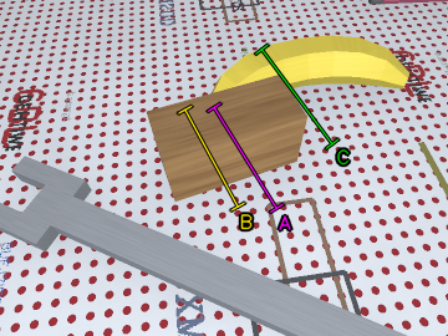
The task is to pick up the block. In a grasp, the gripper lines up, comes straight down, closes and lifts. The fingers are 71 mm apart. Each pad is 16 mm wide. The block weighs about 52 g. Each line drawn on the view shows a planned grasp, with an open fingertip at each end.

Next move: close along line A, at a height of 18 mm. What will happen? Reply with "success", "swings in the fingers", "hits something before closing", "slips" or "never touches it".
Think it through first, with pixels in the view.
Open fingertips: (214, 107) and (276, 208)
Way in: clear.
The fingers overlap it by 19 mm from their tips.
Width at the pads: 31 mm
Once gripped, the pads press on it head-on.
Weight: about 52 g
Center of mass: (227, 138), 3 mm horizontally from the middle of where it's gripped
The pads can hold that.
Answer: success
